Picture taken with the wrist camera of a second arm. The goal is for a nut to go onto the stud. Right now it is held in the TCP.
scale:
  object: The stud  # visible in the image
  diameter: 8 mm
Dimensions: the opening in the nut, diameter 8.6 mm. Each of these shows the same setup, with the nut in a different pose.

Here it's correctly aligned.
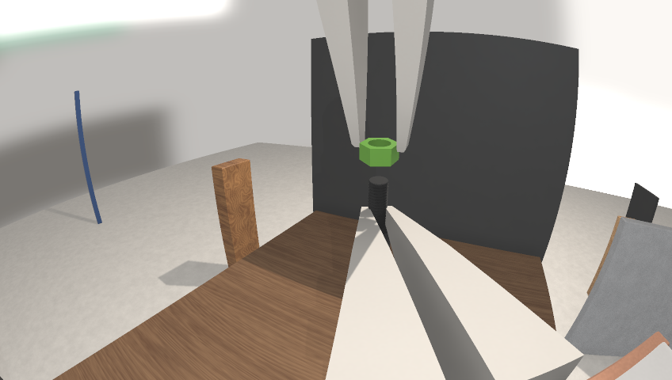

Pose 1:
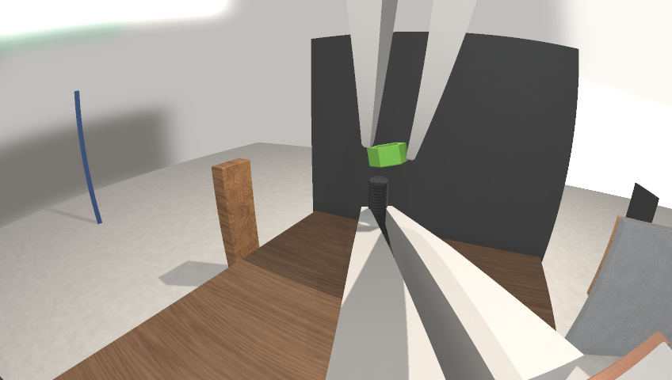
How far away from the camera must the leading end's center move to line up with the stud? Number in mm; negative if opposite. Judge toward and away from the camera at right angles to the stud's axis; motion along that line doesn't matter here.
1.2
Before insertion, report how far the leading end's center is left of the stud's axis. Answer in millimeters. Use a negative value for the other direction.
-3.9
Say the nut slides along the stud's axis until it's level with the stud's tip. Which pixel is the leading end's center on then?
(388, 181)

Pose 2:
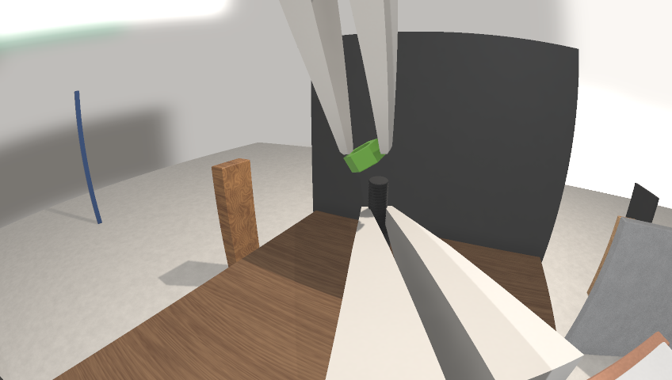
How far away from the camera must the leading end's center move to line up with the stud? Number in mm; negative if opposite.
0.0
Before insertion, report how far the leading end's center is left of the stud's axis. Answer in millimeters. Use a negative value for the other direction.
3.7
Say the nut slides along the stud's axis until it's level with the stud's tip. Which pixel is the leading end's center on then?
(369, 179)

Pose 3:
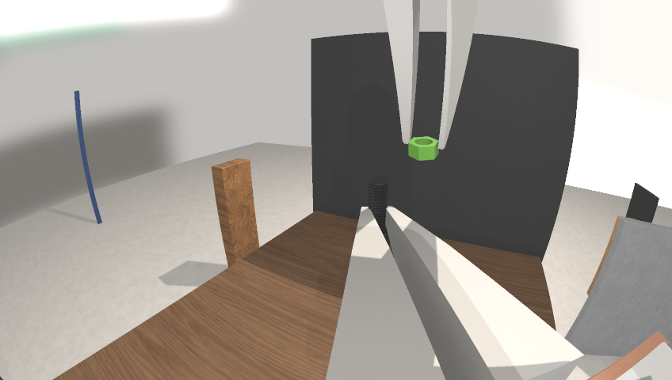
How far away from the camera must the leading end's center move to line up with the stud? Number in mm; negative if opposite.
-29.2
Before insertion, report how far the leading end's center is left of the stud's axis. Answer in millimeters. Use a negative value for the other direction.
-18.6
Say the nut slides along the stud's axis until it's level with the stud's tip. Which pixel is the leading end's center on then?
(423, 156)

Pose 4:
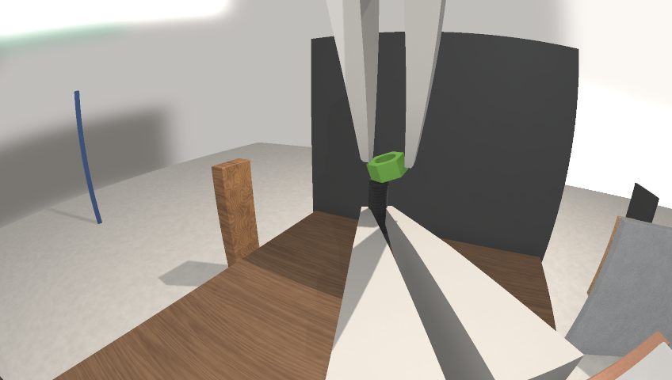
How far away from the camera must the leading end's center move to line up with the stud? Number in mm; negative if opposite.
0.7
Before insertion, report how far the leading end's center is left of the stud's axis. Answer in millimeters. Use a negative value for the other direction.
-4.3
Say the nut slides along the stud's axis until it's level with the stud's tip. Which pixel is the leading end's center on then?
(389, 181)

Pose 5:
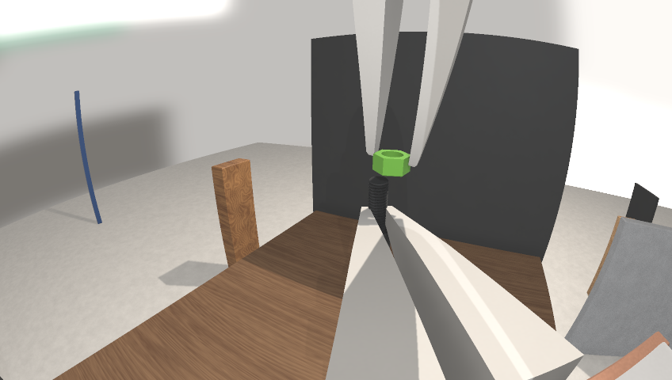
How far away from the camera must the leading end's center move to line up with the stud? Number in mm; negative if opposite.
-2.3
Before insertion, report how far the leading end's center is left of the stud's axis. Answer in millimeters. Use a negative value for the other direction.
-4.8
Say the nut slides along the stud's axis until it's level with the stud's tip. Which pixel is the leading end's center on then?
(390, 178)
